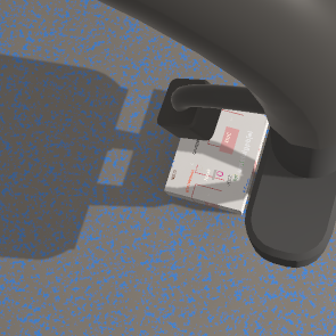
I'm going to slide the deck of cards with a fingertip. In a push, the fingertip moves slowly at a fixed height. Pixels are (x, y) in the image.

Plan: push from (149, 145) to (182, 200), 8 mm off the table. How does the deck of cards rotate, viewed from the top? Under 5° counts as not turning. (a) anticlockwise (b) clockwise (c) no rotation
a
